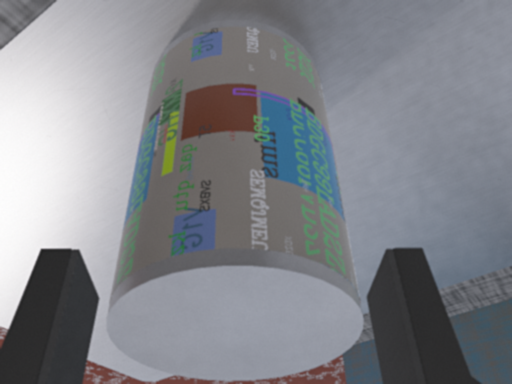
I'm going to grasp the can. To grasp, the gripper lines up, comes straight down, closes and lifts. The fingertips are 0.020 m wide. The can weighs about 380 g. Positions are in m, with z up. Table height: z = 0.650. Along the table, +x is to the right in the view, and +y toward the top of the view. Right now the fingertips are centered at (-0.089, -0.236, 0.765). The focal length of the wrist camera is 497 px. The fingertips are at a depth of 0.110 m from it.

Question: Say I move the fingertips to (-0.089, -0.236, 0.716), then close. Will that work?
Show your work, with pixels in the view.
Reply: Open fingertips: (125, 125) and (345, 127)
Their height above the table: 0.066 m
Way in: clear.
The fingers overlap it by 0.044 m from their tips.
They meet a corner or a slope.
That's too steep for friction to hold.
Answer: No.

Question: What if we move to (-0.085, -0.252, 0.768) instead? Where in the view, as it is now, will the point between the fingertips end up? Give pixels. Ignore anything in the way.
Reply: (255, 318)

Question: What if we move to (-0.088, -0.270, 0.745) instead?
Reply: (243, 275)

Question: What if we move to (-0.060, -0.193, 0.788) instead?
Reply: (457, 241)

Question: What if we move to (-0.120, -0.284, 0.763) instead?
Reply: (136, 356)
